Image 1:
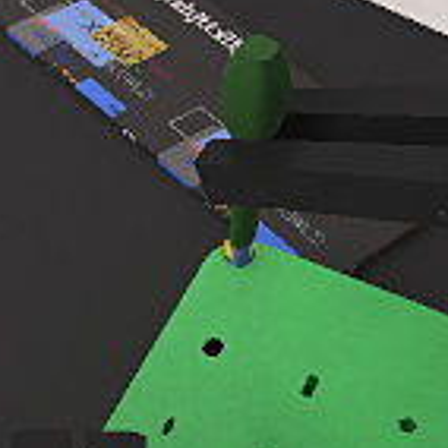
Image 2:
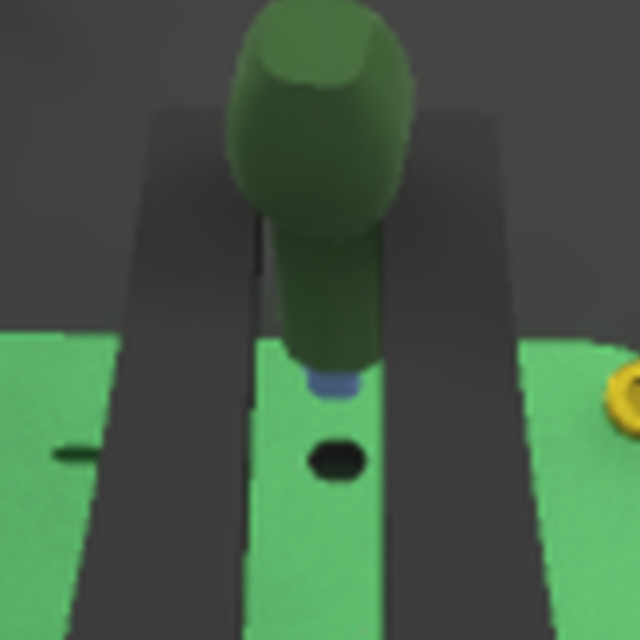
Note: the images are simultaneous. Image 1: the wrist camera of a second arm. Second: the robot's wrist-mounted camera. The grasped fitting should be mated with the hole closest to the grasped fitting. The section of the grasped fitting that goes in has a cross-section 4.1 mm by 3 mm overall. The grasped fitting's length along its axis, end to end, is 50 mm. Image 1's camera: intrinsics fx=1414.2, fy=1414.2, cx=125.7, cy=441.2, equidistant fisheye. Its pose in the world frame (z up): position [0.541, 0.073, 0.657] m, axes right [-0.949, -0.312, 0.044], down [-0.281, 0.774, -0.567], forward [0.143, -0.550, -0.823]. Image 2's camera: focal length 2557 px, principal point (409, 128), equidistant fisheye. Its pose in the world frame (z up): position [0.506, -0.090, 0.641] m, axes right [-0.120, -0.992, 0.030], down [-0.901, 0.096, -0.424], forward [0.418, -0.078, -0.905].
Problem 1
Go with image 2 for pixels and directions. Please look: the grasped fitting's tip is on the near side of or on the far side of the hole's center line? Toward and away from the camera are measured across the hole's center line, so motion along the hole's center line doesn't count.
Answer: near side
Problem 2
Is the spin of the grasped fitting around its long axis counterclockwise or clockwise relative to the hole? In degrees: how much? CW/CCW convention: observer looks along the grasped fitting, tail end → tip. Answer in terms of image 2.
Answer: Unclear from this view: probably between 28° clockwise and 4° counterclockwise. A closer look or another angle would help.
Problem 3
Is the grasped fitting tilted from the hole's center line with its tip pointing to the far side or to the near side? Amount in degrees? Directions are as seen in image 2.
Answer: near side, 2°
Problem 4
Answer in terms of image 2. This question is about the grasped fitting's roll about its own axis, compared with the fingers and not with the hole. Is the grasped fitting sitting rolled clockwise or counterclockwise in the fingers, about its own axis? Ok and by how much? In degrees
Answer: Hard to tell from this view: probably between 36° clockwise and 4° clockwise. A closer look or another angle would help.
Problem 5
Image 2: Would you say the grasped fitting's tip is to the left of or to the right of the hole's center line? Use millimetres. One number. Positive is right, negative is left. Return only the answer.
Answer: -0.3
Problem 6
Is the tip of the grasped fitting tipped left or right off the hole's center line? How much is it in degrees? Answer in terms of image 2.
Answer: right, 1°
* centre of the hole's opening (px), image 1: (213, 347)
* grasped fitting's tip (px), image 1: (240, 260)
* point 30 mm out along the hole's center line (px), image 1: (228, 243)
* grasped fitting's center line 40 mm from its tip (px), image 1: (255, 94)
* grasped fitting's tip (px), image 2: (334, 381)
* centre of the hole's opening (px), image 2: (337, 460)
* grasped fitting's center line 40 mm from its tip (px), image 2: (320, 123)
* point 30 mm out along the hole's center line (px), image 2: (339, 331)
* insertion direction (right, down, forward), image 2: [-0.03, 0.42, 0.91]
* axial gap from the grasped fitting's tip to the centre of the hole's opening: 27.2 mm
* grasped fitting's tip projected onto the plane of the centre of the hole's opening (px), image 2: (333, 492)
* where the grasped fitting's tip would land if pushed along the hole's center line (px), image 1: (225, 353)
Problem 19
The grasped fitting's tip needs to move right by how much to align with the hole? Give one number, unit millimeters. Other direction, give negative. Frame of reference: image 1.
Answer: -2.6
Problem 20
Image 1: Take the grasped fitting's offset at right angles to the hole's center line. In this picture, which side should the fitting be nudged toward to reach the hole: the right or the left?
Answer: It should be nudged toward the left.
